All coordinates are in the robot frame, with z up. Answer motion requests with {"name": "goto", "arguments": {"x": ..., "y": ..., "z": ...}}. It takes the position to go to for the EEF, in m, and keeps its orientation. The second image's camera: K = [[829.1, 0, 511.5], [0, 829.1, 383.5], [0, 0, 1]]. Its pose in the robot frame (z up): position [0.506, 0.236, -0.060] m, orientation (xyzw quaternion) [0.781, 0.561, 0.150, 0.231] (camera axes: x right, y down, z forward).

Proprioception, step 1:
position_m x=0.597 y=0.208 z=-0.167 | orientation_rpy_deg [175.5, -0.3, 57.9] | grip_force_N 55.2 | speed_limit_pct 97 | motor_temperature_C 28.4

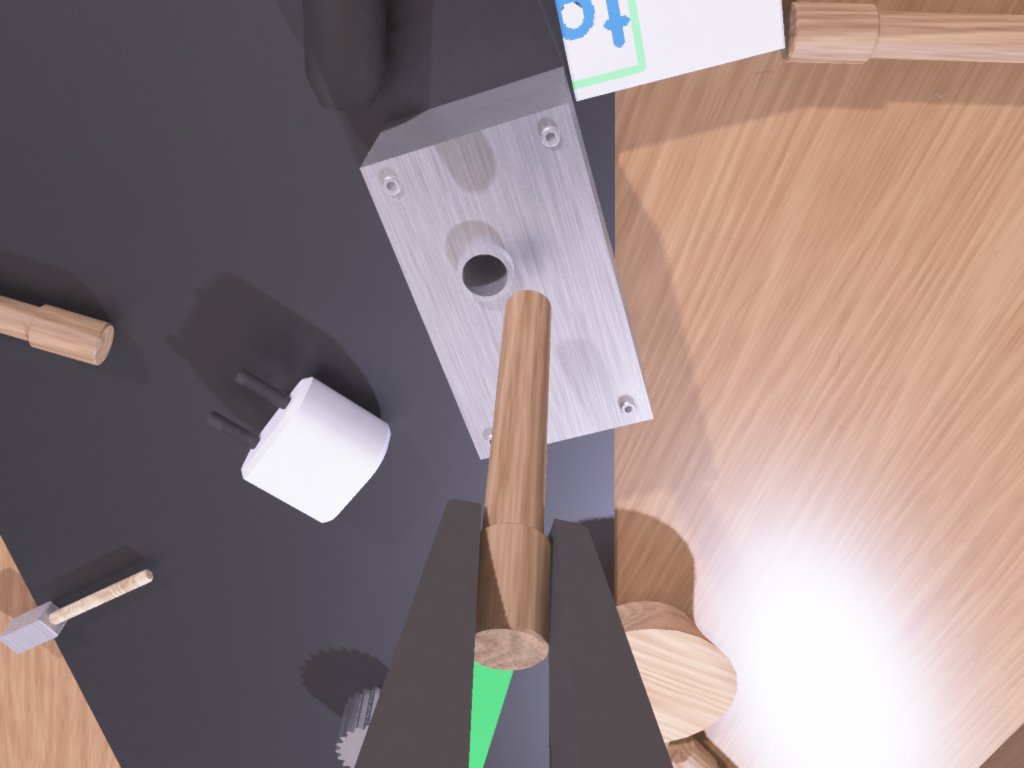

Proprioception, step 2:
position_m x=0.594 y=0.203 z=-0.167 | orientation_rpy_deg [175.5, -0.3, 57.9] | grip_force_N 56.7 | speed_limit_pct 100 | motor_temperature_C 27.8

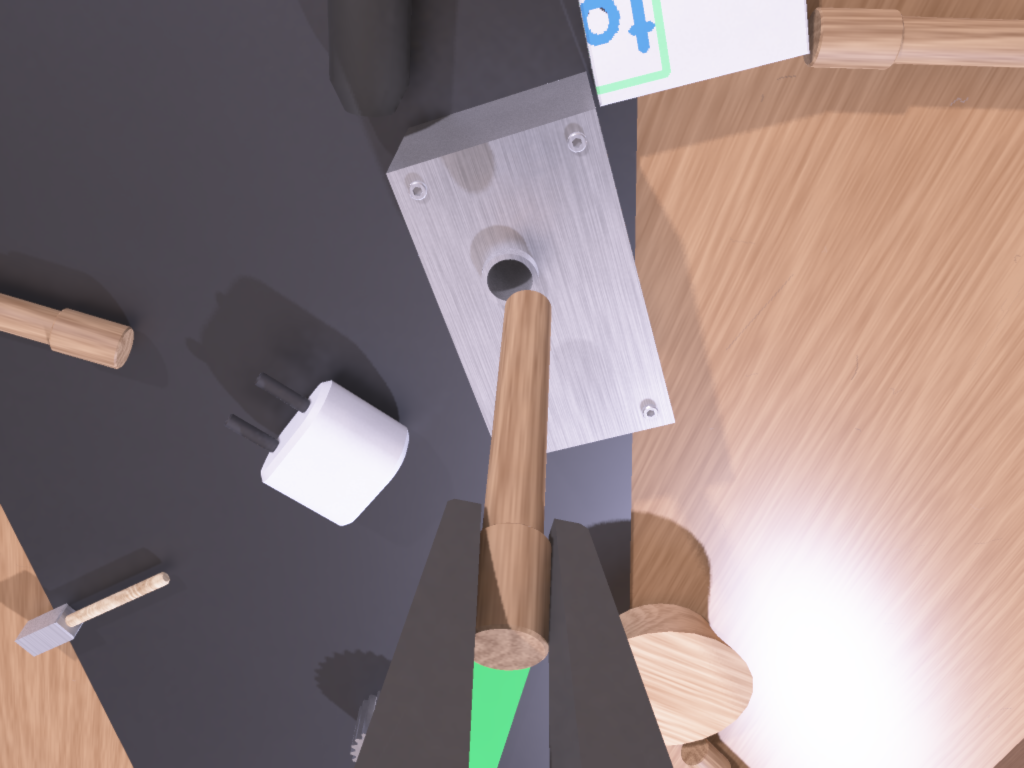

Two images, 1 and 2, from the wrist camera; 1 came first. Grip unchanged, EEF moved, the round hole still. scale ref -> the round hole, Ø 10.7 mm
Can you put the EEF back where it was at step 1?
{"name": "goto", "arguments": {"x": 0.597, "y": 0.208, "z": -0.167}}
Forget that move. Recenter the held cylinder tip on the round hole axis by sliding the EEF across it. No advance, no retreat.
{"name": "goto", "arguments": {"x": 0.592, "y": 0.199, "z": -0.167}}
